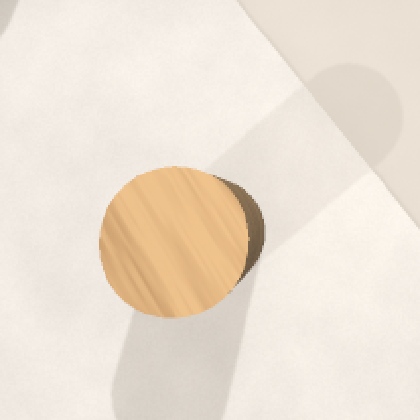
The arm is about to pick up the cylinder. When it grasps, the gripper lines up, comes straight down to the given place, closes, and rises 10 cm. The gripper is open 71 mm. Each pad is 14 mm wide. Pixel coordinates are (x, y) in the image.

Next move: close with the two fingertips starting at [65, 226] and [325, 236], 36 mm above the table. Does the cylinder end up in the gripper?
Yes.
